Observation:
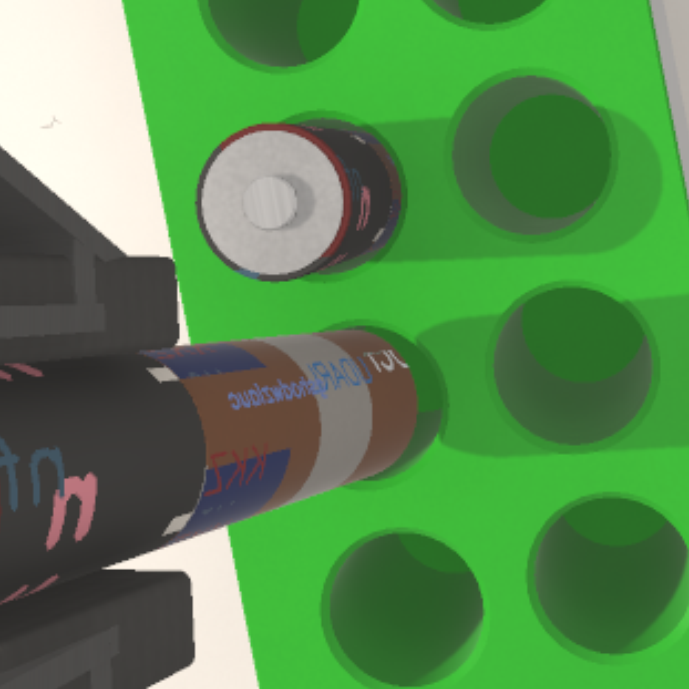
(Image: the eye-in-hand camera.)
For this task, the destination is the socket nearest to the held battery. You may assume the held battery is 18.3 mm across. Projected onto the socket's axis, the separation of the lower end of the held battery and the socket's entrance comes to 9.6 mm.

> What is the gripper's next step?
Tilt the held battery's tail end 16° right and 5° down in the image, pivoting on its leading end. Shift the held battery 2.4 mm down in the image. Then slide it straight in.
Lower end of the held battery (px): (353, 403)
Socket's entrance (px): (363, 405)
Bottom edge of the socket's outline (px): (363, 483)
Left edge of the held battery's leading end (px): (290, 399)
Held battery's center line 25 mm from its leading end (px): (233, 428)
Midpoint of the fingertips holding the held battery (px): (89, 460)
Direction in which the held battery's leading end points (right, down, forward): [0.36, 0.07, 0.93]
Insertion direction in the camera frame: [0.09, -0.03, 1.00]
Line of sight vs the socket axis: 18°
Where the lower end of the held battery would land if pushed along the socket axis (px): (370, 387)
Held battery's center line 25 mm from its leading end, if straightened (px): (295, 454)
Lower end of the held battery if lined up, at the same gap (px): (346, 421)
